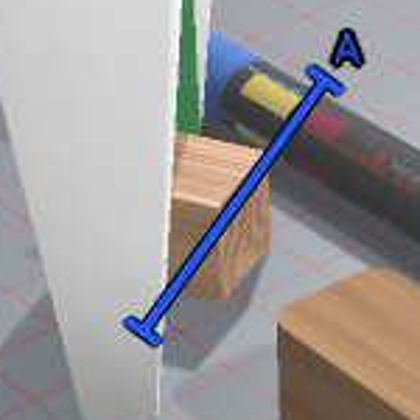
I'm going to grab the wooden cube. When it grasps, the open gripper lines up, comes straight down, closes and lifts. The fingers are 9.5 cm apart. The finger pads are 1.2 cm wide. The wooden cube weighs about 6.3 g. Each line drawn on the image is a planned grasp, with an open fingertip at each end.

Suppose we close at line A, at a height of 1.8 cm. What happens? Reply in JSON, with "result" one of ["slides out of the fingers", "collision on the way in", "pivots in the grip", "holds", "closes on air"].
{"result": "holds"}
